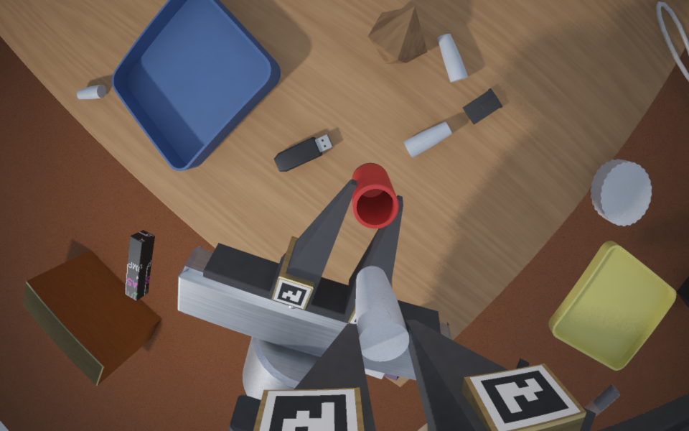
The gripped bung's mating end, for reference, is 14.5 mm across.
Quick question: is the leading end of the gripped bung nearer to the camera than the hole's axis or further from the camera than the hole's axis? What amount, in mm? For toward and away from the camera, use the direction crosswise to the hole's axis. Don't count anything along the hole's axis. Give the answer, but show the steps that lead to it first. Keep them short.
Tip at [371, 279], hole at [375, 207]
Gap along the axis ≈ 16.3 mm
Pushed straight in, it lands at [369, 260]
Its miss has a component of 51.7 px further from the camera
Scale that way ≈ 2.26 px/mm
Offset = 51.7 / 2.26 = 22.9 mm
Answer: 22.9 mm further

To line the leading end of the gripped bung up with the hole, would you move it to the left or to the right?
right

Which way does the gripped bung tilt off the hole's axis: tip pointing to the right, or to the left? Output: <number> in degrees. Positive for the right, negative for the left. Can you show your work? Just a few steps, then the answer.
Tip at [371, 279]
30 mm back along its center line: [380, 325]
If it were straight, that would be at [376, 325]
The difference has a component of 4.5 px to the right
At about 3.19 px/mm, that's 4.5 / 3.19 = 1.4 mm
Its back end leans asin(1.4 / 30) = 3° that way, so its tip points to the left
Answer: -3
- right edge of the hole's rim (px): [394, 204]
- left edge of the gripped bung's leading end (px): [356, 281]
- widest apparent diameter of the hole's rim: 38 px
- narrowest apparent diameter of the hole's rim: 36 px
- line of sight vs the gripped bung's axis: 30°
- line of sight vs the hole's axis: 19°
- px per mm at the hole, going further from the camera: 2.4
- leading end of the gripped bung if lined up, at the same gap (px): [378, 221]
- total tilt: 3°
